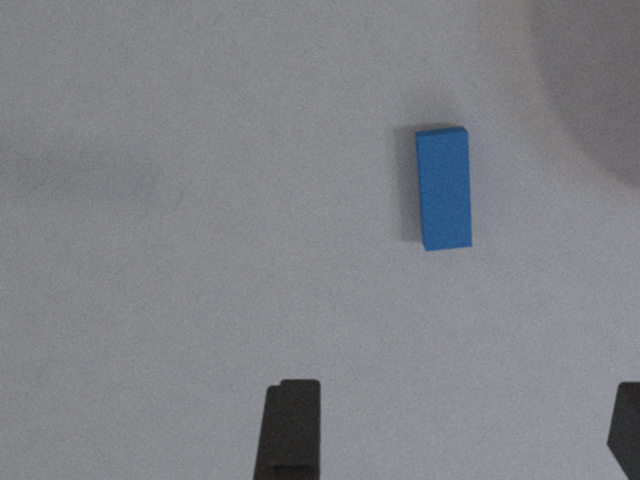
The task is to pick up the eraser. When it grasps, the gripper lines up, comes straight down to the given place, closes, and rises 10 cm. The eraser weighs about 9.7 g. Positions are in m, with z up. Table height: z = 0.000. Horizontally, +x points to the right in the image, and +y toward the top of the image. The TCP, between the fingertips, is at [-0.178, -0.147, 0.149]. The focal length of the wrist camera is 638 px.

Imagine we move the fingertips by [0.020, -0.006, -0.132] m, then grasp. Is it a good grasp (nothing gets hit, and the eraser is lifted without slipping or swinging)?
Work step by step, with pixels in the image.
Open fingertips: [370, 238] and [528, 239]
Their height above the table: 0.017 m
Way in: clear.
Between the pads: nothing. They close 0.006 m short of it.
Answer: No.
